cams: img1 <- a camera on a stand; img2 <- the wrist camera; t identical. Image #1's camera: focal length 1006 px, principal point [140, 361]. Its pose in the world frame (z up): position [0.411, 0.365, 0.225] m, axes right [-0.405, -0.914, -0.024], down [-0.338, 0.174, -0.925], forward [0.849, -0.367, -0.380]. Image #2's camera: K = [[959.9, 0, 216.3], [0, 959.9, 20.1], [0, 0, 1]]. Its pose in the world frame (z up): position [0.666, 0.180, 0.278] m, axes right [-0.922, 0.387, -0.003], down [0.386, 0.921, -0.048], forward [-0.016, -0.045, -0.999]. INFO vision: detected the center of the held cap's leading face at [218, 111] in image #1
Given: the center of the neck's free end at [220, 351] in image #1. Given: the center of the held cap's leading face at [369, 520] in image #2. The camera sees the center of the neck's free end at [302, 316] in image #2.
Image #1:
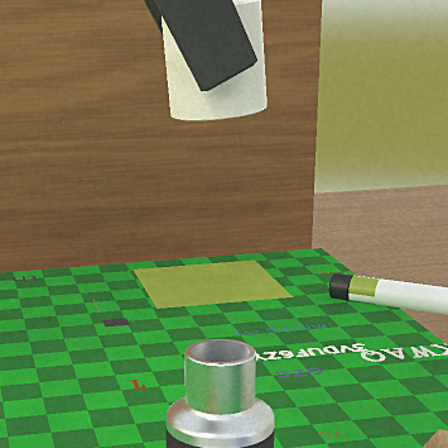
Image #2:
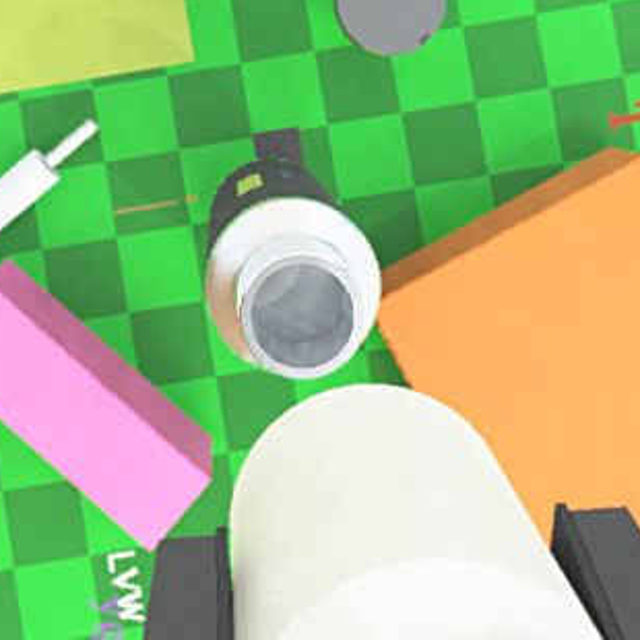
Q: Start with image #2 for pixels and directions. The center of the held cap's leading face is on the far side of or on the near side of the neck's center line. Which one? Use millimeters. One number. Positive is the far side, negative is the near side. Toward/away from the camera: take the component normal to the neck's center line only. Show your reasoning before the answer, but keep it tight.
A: Image #2: leading end at [369, 520], neck at [302, 316]
Image #1: leading end at [218, 111], neck at [220, 351]
Let g be the gap along the axis, d the offset away from image #2's camera, and s the offset to the right in image #2
s ≈ -0.1 mm
In image #2 it looks 20.2 mm out along the axis: 0.26 g + 0.97 d = 20.2
In image #1 it looks 68.2 mm out along the axis: 0.93 g - 0.15 d - 0.34 s = 68.2
Solving: g = 73.5 mm, d = 1.1 mm
Final answer: 1.1

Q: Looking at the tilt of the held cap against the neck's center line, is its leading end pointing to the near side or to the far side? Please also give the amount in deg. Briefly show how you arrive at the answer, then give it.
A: If it were straight, the held cap would be seen about 26° from end-on
It's seen about 31° from end-on
Its tail end leans 31 - 26 = 5° to the far side, so its leading end points to the near side
Final answer: 5 deg to the near side

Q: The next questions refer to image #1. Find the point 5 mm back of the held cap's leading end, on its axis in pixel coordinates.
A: [217, 93]

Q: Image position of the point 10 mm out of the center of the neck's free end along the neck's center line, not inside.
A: [220, 321]

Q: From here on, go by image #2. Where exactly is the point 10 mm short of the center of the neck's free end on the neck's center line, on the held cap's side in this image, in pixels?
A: [307, 331]

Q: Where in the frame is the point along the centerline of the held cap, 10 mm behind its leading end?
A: [387, 583]

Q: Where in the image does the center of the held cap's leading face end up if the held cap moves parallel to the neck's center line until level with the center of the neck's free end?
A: [303, 321]

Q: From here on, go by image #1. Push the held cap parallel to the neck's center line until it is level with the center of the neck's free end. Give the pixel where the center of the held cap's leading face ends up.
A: [217, 351]

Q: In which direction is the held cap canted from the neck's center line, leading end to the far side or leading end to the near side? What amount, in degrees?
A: 1 deg to the far side

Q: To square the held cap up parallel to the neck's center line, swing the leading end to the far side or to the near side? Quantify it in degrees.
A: 1 deg to the near side
